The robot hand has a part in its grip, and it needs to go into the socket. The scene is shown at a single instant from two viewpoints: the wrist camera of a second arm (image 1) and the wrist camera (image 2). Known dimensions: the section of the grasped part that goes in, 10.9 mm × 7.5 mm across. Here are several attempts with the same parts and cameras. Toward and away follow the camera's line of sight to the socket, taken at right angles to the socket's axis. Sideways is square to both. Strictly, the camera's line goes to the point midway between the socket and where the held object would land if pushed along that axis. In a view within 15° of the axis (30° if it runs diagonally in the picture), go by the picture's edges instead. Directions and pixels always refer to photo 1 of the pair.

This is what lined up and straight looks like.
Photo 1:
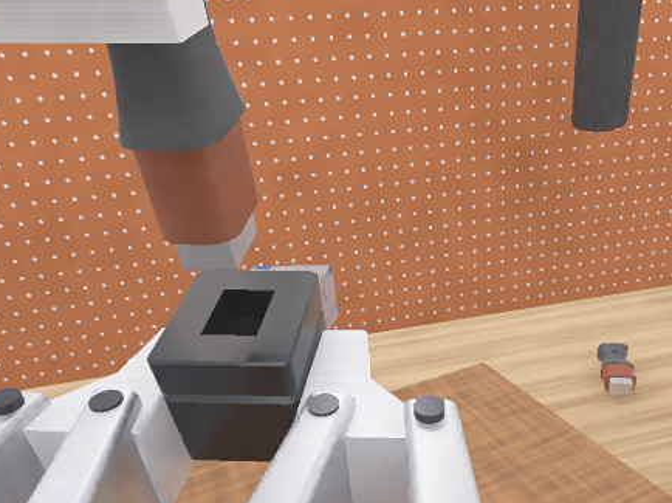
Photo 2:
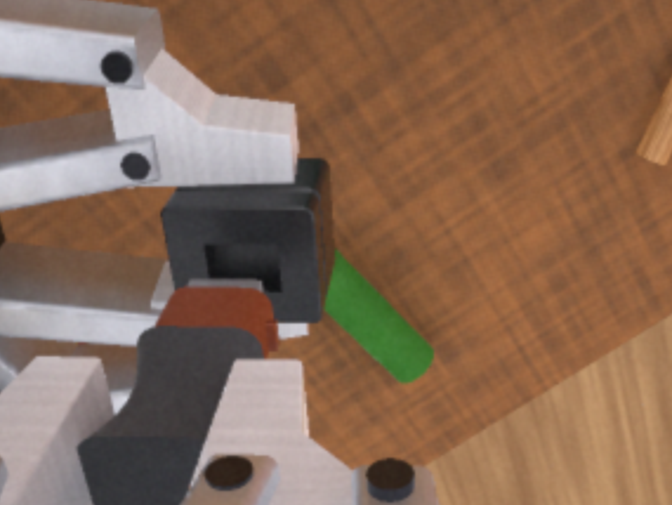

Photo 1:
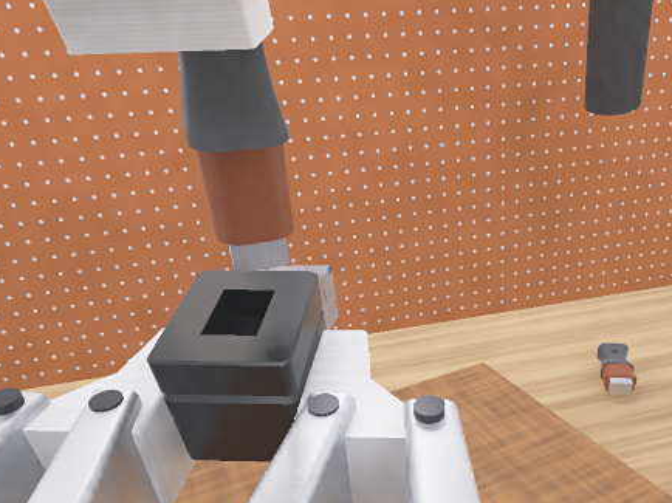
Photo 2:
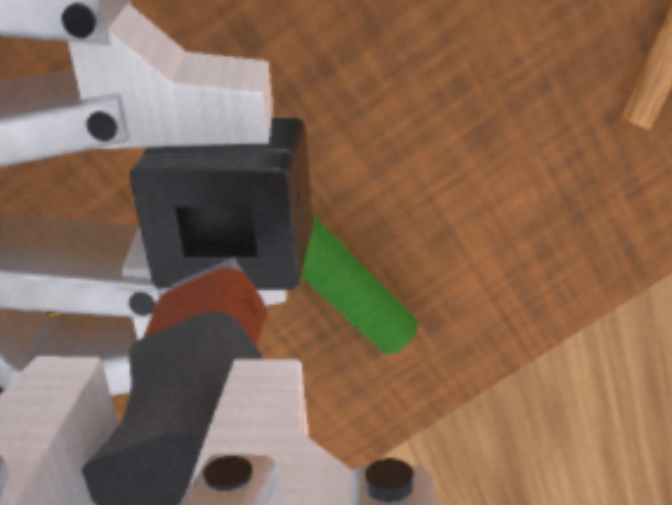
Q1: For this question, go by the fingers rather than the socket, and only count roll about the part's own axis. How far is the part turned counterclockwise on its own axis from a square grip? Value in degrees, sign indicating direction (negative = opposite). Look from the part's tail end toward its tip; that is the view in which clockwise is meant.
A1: 24
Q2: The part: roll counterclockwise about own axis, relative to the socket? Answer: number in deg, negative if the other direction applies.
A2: 24
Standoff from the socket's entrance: 10.0 mm

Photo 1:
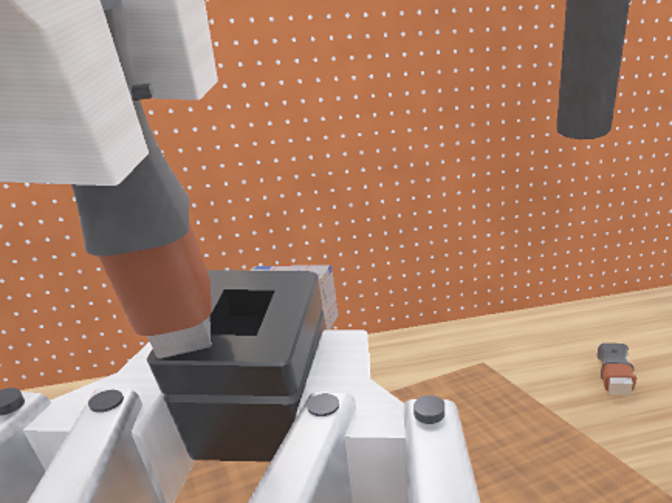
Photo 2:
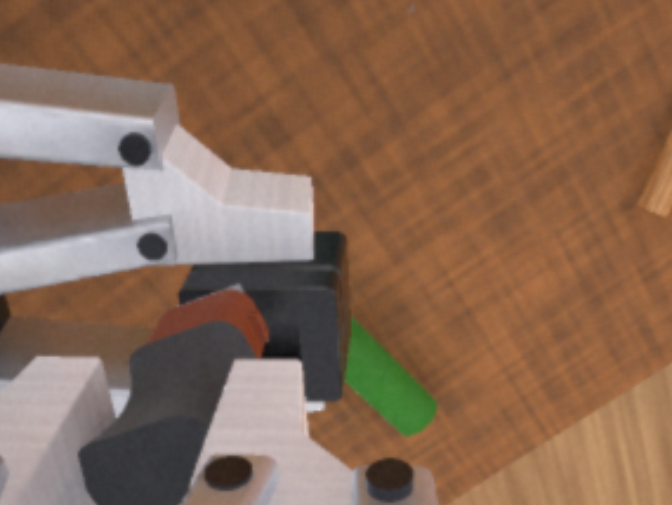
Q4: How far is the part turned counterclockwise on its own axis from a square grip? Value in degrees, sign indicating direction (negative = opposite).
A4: 20
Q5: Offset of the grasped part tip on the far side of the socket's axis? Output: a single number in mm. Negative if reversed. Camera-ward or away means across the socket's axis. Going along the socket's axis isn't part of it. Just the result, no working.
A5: -2.5
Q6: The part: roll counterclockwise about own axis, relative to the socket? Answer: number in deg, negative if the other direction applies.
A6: 20
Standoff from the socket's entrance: 0.5 mm
